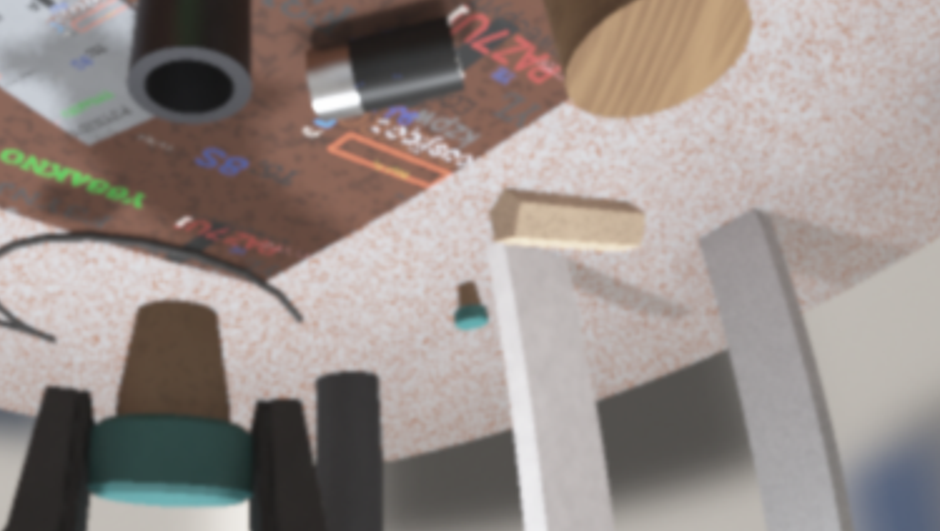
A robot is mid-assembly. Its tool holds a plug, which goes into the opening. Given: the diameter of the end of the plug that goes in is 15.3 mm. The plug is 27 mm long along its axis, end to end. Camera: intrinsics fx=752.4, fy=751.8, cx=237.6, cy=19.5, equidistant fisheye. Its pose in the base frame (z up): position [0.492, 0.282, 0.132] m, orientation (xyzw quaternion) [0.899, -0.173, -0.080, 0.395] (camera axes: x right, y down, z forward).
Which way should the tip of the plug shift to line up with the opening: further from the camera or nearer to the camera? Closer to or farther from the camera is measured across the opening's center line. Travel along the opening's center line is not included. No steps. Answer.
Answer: Further

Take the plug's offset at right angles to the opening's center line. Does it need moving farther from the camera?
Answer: Yes.

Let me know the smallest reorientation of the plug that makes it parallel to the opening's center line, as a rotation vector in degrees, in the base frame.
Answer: [0, 0, 0]

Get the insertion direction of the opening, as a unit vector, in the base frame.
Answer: [0.00, 0.00, -1.00]

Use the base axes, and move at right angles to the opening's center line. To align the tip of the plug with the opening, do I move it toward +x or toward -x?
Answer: -x

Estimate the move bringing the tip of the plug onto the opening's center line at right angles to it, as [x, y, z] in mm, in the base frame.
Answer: [-1.3, -2.4, 0.0]
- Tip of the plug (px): (177,313)
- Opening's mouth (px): (189,88)
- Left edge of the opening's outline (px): (143,85)
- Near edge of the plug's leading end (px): (178,299)
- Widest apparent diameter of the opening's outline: 91 px
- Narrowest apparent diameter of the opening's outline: 55 px
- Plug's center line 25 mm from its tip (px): (169,485)
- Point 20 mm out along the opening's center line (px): (183,186)
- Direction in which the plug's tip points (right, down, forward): [0.01, -0.74, 0.68]
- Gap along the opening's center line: 42.7 mm
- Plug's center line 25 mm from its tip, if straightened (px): (169,485)
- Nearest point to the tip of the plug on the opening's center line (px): (176,320)
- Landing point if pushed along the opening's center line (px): (190,78)
